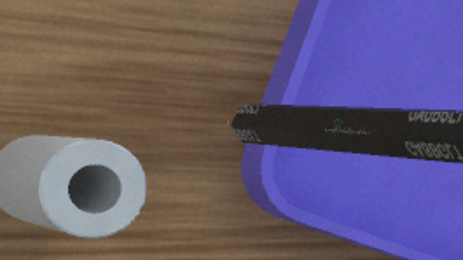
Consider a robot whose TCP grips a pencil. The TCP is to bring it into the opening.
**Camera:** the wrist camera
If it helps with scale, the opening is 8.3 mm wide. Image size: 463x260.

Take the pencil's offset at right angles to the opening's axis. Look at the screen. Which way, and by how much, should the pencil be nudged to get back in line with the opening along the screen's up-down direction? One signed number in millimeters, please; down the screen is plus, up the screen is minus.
+13.7 mm
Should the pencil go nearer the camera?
Yes
